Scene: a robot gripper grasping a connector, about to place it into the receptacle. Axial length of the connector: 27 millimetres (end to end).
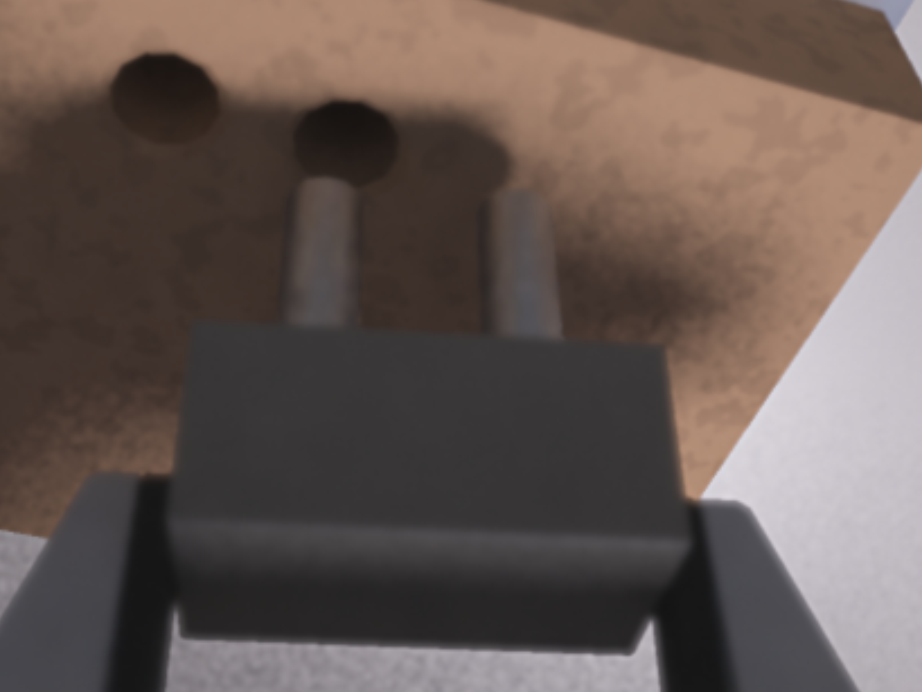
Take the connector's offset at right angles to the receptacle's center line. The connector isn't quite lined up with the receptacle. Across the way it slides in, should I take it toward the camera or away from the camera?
toward
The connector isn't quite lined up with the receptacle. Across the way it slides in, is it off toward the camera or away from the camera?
away
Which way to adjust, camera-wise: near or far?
Near.
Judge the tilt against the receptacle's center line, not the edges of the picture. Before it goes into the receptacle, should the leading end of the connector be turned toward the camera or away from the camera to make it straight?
away
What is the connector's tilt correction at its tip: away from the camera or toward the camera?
The tip needs 11° away from the camera.
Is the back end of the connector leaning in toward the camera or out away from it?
away
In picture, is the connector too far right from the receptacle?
Yes
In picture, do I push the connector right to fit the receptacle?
No
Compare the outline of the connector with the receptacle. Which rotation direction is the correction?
Clockwise
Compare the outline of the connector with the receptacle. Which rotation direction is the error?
Counterclockwise
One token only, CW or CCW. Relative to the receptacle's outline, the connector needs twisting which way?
CW
